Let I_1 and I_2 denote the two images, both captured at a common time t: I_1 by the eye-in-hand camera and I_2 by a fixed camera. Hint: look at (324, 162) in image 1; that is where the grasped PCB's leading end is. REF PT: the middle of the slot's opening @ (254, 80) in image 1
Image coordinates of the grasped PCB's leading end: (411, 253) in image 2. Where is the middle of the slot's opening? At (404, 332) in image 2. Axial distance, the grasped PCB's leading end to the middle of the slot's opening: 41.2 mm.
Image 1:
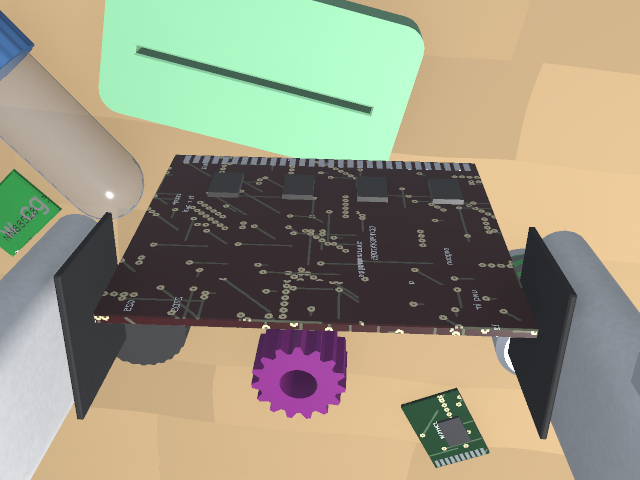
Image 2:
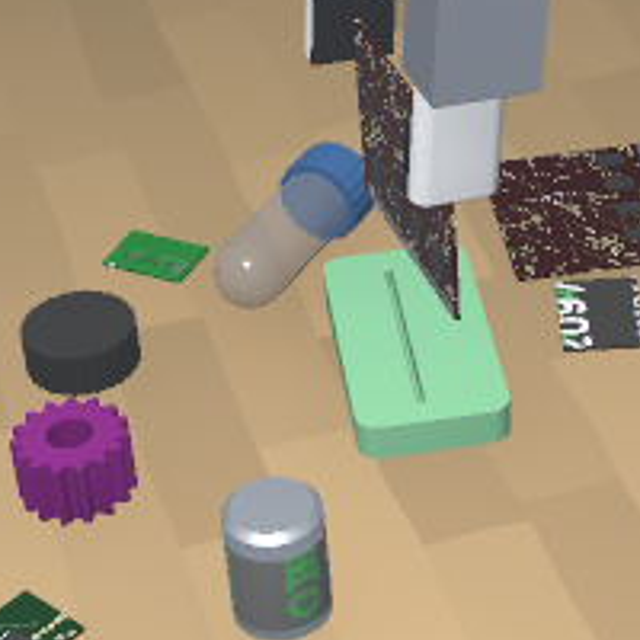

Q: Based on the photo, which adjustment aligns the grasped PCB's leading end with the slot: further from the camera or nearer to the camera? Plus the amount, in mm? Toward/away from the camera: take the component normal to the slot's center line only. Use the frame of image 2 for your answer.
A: 20.7 mm further
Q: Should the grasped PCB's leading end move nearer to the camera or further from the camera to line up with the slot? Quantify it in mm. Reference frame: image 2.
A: 20.7 mm further
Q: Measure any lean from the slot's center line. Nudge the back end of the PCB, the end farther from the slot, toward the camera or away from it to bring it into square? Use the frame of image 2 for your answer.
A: Away from it
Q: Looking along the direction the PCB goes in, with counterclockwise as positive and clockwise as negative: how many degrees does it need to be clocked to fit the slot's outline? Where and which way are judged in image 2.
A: -13°
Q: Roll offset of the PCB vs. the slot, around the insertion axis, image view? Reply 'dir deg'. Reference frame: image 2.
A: ccw 13
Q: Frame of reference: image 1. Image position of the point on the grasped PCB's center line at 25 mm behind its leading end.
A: (320, 221)
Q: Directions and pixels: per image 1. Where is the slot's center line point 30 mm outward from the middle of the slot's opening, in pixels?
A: (235, 122)
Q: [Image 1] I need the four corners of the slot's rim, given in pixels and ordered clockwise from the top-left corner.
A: (138, 46), (369, 107), (367, 113), (138, 54)
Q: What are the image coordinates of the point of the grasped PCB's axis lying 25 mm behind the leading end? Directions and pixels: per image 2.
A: (406, 175)
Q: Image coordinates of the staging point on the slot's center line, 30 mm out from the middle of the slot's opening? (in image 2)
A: (398, 244)
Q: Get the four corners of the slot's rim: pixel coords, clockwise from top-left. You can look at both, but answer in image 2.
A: (385, 270), (391, 269), (424, 399), (417, 400)
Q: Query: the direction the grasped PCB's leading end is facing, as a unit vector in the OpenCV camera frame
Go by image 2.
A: [0.03, 0.79, 0.61]
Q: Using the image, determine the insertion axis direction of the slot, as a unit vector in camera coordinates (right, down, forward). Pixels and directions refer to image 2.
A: [0.03, 0.81, 0.59]
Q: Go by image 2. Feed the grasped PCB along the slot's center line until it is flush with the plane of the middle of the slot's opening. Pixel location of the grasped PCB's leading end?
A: (419, 376)
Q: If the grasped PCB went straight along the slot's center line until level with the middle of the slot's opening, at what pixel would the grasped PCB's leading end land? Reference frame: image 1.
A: (332, 97)
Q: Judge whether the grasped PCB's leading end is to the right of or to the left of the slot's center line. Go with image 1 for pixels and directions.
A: Right
